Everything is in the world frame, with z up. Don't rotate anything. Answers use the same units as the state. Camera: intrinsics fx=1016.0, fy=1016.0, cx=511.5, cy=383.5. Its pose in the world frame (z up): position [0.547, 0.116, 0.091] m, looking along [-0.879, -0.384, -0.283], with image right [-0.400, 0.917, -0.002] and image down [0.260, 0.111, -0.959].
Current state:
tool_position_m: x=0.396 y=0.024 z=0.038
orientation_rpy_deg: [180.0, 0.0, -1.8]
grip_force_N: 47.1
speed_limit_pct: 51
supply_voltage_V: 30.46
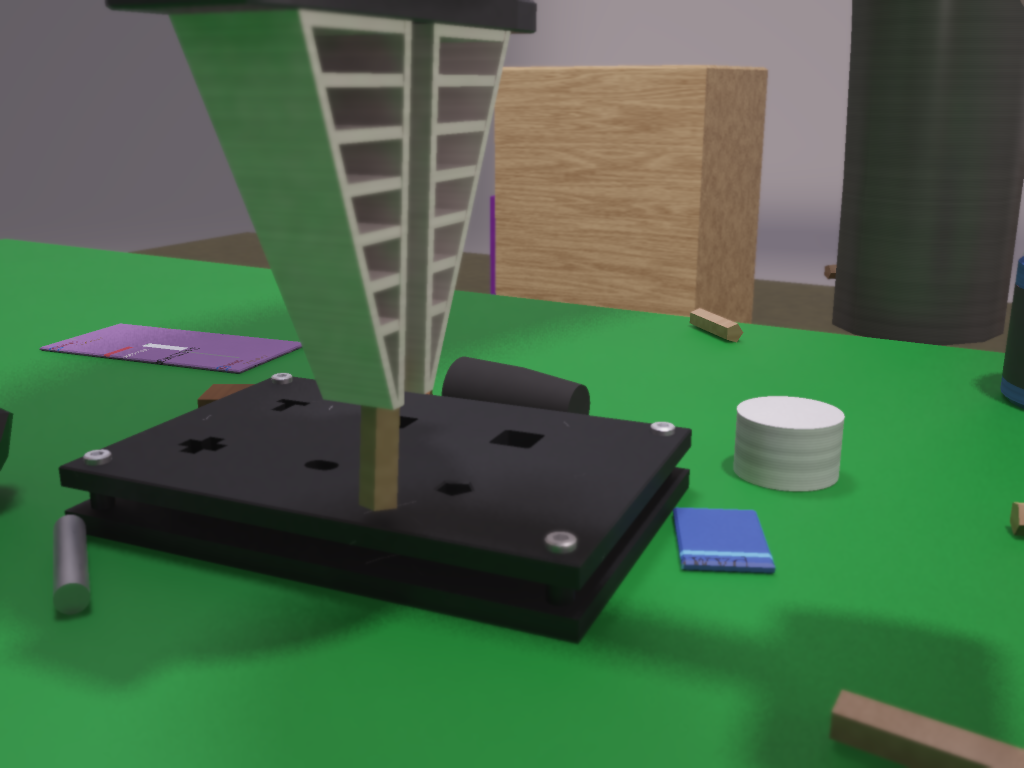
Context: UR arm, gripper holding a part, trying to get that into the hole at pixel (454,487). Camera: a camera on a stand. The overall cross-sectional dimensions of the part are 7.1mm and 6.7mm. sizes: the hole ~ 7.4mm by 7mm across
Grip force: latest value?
47.1 N

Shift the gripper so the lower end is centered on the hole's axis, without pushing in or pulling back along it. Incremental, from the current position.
x=-0.018 y=0.006 z=0.000

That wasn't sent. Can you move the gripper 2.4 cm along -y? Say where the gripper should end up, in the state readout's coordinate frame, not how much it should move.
x=0.396 y=0.000 z=0.038
